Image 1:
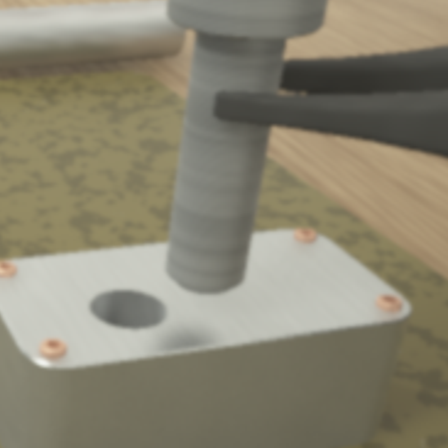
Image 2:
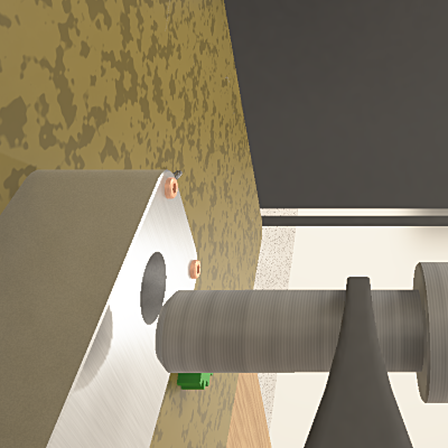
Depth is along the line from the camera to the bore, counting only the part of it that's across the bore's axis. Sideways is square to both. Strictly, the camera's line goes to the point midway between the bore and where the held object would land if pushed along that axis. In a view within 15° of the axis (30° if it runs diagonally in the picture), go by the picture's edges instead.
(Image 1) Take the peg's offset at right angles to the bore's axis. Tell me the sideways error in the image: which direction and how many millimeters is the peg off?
Right, 14 mm

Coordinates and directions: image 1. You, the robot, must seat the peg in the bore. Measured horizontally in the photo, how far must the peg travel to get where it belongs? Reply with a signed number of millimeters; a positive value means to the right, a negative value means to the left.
-14 mm

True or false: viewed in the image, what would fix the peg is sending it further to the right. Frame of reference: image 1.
False
